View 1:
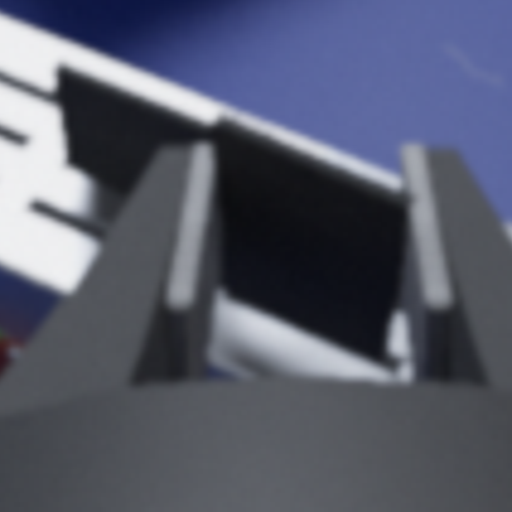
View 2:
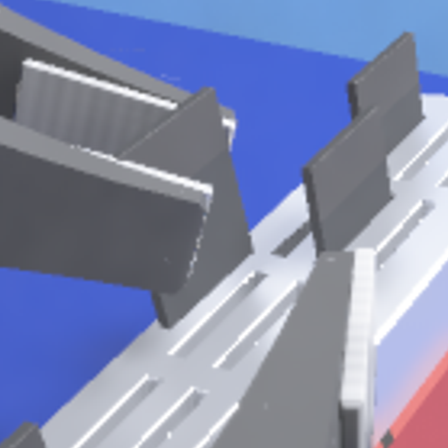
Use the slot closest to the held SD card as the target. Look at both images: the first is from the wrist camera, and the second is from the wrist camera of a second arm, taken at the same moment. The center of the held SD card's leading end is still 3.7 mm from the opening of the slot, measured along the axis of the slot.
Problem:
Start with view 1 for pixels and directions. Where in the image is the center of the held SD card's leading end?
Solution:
[299, 321]

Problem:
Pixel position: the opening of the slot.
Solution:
[313, 328]

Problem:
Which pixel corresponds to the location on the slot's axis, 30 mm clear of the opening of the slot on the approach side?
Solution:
[329, 176]

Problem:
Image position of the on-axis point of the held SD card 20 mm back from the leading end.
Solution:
[307, 225]

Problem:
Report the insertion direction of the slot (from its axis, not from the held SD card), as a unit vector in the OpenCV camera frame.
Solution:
[-0.06, 0.65, 0.76]

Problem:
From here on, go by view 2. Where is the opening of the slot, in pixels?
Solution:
[220, 313]

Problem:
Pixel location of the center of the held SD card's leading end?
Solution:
[209, 289]

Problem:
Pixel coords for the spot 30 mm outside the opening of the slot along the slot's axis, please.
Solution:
[183, 157]

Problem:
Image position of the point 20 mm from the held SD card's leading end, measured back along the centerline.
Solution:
[181, 186]

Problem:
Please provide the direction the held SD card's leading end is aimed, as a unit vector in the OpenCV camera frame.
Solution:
[0.13, 0.82, 0.55]

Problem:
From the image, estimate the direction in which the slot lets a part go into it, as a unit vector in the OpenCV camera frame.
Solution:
[0.11, 0.82, 0.56]

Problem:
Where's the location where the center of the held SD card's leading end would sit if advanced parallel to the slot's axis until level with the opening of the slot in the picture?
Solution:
[213, 306]

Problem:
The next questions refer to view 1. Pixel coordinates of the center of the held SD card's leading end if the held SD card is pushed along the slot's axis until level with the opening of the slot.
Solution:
[297, 337]

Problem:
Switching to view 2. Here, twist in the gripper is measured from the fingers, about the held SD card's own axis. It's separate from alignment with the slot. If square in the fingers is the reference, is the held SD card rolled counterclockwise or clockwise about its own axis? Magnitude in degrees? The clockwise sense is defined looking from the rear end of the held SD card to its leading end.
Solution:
28° clockwise

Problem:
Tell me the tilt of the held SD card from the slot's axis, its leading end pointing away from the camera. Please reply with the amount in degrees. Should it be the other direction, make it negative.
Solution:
-1

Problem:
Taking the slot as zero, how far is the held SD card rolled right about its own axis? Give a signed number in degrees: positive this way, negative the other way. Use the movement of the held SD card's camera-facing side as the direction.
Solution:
-1

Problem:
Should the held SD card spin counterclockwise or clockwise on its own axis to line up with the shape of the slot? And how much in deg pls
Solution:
1° counterclockwise

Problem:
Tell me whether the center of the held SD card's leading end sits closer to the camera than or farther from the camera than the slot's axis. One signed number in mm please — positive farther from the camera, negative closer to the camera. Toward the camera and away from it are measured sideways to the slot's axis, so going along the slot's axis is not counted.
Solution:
2.3

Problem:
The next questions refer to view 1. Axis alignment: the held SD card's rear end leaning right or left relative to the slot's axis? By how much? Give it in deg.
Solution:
0°

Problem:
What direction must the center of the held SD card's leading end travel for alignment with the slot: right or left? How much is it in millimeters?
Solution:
1.8 mm right

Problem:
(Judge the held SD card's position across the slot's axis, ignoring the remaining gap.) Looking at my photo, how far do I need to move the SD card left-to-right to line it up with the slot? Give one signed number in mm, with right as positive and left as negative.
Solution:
+1.8 mm
